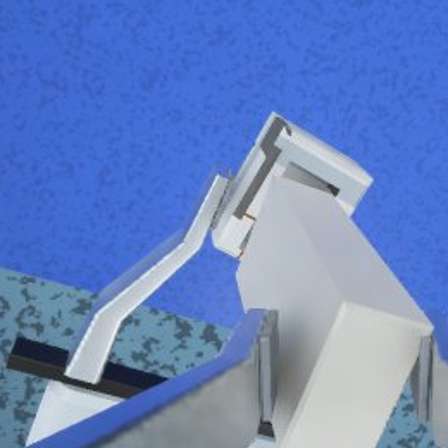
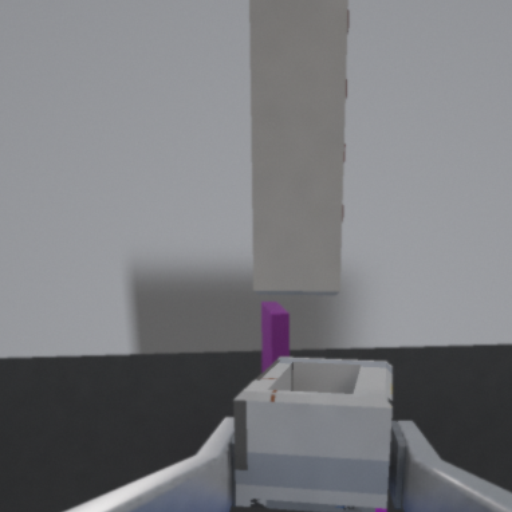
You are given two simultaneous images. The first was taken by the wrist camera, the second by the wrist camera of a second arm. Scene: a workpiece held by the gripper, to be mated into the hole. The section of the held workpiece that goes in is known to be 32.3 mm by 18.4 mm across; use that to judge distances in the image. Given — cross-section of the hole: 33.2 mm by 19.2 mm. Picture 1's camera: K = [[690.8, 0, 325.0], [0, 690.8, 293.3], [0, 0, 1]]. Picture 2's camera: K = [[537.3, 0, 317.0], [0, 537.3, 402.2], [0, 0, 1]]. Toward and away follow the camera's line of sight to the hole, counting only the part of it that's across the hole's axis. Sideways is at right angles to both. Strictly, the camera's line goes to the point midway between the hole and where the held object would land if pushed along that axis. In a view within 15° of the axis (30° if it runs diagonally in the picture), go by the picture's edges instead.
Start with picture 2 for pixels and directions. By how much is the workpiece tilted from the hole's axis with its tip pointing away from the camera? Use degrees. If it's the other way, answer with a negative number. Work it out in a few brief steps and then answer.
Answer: If it were straight, the workpiece would be seen about 86° from end-on
It's seen about 86° from end-on
Its back end leans 86 - 86 = 0°
Answer: 0
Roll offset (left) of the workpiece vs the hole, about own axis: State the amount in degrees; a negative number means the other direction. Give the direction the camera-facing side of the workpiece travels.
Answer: -10
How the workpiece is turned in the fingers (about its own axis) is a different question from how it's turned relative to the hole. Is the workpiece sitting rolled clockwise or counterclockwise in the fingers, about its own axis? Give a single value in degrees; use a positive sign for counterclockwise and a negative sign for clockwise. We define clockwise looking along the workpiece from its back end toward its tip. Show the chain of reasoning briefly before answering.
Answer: Across its tip, its midline runs from x=261, y=289 to x=330, y=290
Square in the fingers, that would run from x=263, y=290 to x=327, y=289
So it's rolled about 23° clockwise
Answer: -23
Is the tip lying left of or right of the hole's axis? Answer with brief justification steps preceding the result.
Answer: Tip at x=296, y=290, hole at x=319, y=375
Gap along the axis ≈ 21.0 mm
Pushed straight in, it lands at x=295, y=375
Its miss has a component of 23.7 px left
Scale that way ≈ 3.98 px/mm
Offset = 23.7 / 3.98 = 6.0 mm
Answer: Left
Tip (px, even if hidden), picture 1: x=282, y=234
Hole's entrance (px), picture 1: x=289, y=219
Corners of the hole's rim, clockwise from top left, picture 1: x=290, y=160, x=340, y=189, x=288, y=273, x=238, y=248
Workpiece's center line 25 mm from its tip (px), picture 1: x=297, y=266
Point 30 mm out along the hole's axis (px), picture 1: x=306, y=252
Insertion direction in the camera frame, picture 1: [-0.21, -0.41, 0.89]
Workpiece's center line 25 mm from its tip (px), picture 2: x=297, y=178
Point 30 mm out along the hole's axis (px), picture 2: x=321, y=252
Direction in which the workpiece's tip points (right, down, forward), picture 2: [-0.02, 0.96, 0.27]
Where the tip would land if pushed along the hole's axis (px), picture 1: x=272, y=212
